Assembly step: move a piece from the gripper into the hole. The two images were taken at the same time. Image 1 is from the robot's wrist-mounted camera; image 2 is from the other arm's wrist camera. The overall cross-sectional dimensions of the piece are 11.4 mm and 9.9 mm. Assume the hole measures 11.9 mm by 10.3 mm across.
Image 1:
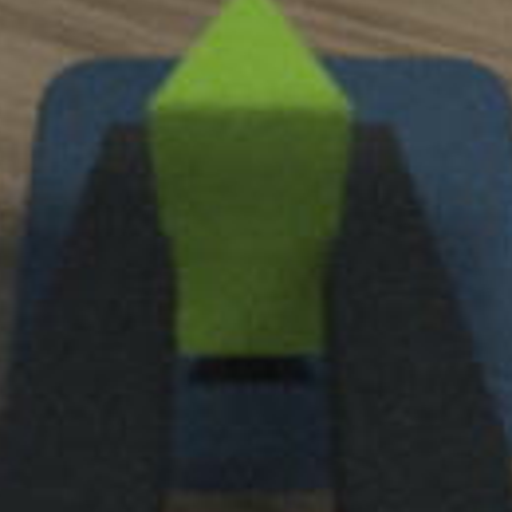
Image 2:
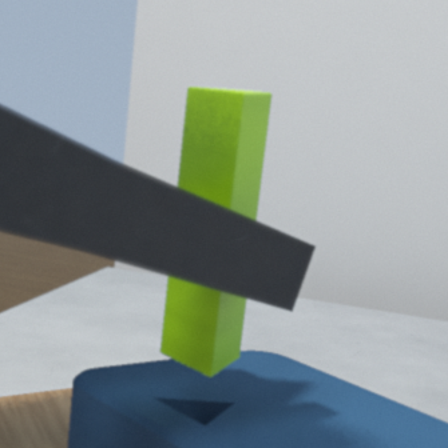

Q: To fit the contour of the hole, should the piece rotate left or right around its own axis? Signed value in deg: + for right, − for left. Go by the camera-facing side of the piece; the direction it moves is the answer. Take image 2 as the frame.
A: 0.0
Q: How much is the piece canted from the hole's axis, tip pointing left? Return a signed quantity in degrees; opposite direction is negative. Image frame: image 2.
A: 0.2
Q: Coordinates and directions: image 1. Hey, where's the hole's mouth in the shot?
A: (250, 348)
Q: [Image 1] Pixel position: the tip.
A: (250, 319)
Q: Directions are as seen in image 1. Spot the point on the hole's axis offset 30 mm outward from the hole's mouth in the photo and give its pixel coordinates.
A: (248, 183)
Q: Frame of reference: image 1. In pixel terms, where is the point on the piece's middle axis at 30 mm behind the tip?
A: (249, 128)
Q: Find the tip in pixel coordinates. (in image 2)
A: (203, 363)
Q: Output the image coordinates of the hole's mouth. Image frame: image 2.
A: (197, 408)
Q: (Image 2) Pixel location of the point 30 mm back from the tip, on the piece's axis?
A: (227, 147)
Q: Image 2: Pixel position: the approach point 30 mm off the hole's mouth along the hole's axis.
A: (220, 197)
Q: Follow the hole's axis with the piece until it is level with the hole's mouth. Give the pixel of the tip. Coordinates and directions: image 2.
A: (198, 408)
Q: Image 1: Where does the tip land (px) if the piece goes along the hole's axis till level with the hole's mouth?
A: (250, 347)
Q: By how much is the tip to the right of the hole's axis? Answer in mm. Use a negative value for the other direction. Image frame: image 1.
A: 0.0
